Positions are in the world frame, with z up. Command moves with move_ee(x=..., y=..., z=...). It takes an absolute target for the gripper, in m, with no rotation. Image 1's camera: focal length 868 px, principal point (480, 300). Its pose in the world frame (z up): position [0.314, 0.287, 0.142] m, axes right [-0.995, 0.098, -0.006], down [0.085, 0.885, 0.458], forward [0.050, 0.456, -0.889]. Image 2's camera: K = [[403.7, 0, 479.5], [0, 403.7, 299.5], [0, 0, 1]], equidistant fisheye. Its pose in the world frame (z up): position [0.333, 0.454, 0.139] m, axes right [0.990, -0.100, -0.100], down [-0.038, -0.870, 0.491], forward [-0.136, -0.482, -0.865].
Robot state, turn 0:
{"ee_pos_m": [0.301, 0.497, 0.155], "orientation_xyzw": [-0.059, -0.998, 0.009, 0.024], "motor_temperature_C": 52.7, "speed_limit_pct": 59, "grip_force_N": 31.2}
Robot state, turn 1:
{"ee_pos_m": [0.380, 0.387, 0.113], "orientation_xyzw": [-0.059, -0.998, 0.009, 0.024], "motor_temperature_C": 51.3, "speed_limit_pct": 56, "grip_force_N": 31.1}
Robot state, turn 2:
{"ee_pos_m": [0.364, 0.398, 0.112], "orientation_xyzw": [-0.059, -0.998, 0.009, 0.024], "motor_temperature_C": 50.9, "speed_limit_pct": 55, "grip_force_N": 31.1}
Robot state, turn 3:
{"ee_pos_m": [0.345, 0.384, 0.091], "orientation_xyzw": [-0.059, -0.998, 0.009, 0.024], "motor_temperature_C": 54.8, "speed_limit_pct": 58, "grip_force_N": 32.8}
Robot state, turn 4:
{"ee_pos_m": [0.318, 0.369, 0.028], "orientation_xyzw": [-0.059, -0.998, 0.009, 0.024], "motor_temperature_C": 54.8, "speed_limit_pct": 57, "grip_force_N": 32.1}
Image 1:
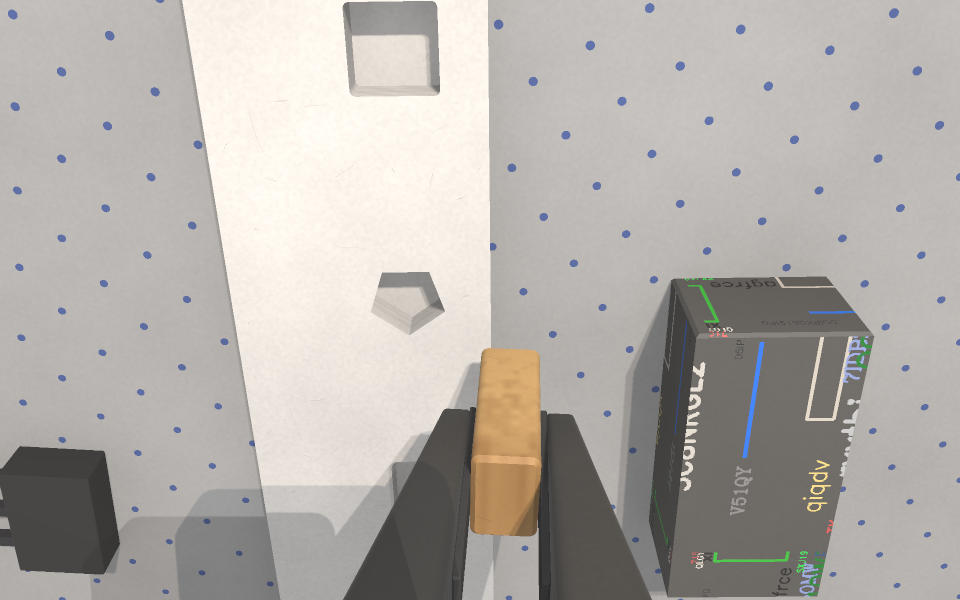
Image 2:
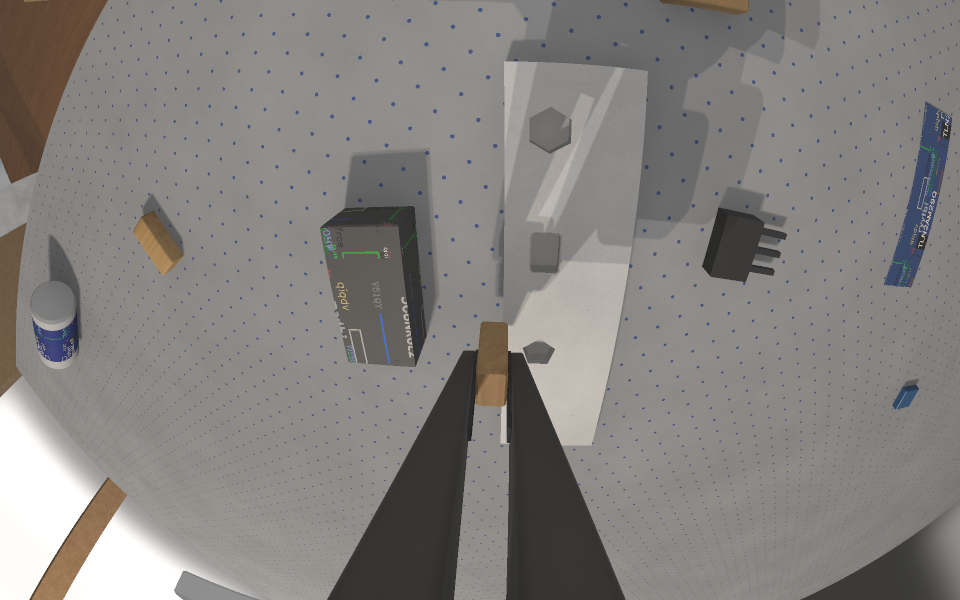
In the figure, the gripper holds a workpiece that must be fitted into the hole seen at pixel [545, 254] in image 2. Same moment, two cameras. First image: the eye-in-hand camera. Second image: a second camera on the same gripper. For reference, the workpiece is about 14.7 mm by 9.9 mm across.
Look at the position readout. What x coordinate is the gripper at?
0.318
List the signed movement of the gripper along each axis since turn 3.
[-0.027, -0.015, -0.063]
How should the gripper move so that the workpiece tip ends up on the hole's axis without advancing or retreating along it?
move_ee(x=0.338, y=0.398, z=0.028)
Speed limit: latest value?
57%
